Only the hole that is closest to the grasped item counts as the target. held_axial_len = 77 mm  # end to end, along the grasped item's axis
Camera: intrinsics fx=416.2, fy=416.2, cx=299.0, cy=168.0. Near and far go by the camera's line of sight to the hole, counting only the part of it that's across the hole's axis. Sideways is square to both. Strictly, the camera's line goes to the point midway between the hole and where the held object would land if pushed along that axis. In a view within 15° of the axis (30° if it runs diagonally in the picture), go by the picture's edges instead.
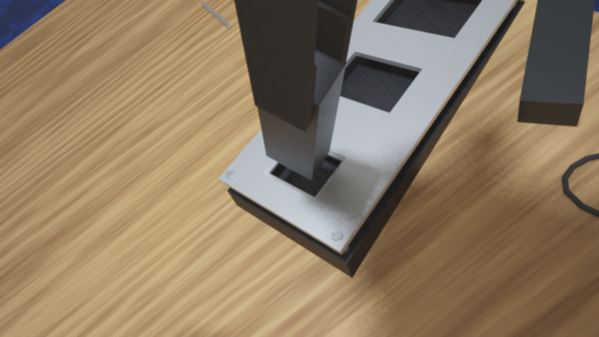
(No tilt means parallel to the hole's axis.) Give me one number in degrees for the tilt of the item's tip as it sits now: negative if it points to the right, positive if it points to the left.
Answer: +10°

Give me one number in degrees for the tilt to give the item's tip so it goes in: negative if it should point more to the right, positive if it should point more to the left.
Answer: -10°

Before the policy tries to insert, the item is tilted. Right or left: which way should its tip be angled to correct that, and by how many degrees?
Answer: Right, 10 degrees

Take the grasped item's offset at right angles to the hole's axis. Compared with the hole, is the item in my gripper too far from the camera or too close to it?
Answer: It's too close to the camera.

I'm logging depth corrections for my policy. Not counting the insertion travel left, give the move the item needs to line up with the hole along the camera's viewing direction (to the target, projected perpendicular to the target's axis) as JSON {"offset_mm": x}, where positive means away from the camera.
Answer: {"offset_mm": 2.3}

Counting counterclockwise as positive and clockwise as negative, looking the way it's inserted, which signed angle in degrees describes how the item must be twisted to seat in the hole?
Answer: -6°

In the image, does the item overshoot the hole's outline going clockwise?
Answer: No.

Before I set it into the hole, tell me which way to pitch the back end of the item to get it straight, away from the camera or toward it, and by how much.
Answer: Away from the camera by 21°

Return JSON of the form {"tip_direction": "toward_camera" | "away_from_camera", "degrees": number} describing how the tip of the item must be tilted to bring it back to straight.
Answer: {"tip_direction": "toward_camera", "degrees": 21}
